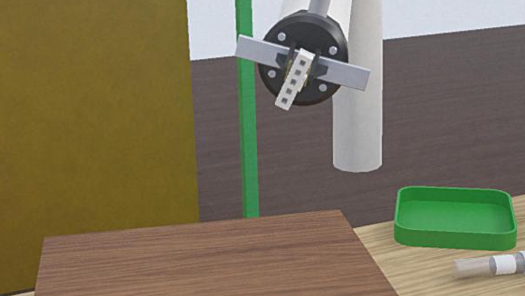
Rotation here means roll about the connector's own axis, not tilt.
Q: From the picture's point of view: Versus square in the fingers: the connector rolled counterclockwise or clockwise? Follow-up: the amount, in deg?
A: 11° clockwise

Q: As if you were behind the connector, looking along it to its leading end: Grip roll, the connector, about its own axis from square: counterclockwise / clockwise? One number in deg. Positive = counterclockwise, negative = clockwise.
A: +11
